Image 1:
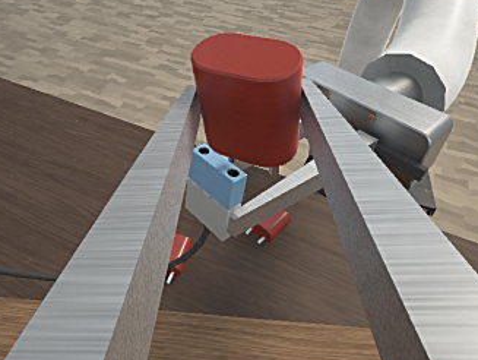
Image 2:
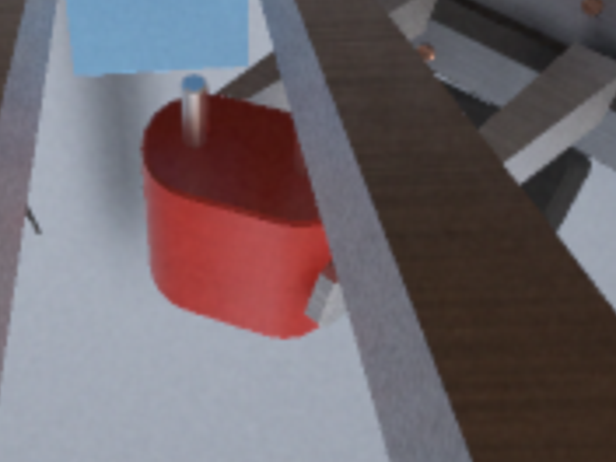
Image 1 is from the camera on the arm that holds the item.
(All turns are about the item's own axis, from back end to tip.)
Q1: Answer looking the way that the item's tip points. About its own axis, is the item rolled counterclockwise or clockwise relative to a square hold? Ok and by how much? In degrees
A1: 25 deg clockwise
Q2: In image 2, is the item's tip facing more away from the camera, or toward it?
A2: toward
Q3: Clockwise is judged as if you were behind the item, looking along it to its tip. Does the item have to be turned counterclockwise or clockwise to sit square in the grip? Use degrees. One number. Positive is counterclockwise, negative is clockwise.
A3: 25
